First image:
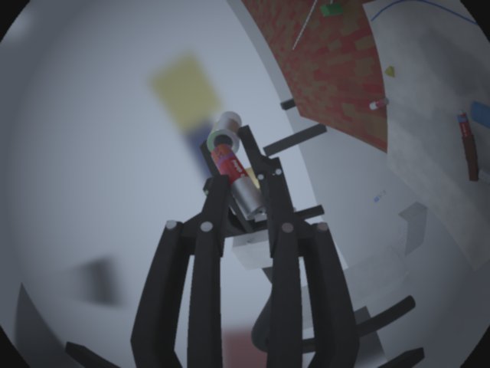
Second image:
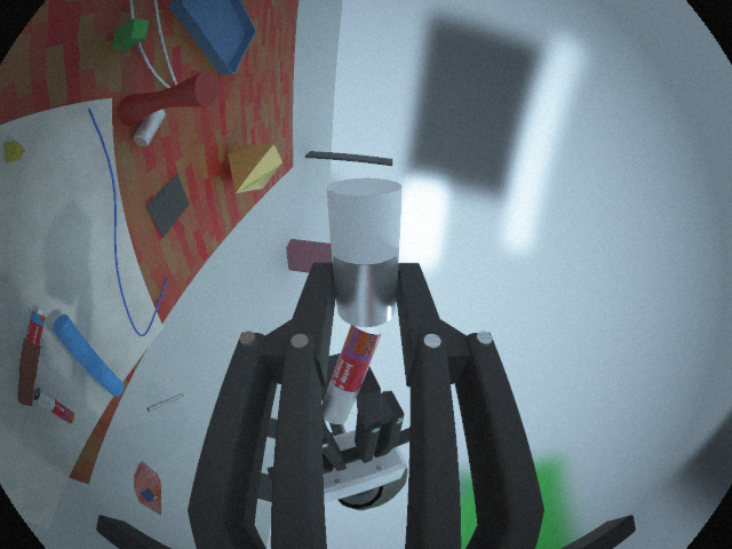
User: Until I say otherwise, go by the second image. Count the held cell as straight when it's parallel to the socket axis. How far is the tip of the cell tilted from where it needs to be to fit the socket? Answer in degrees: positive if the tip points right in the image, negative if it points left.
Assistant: +20°
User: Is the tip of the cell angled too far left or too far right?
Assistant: Too far right
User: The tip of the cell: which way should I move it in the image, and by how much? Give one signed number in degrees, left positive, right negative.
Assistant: 20°
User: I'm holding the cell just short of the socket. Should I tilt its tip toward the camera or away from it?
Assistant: Toward the camera.
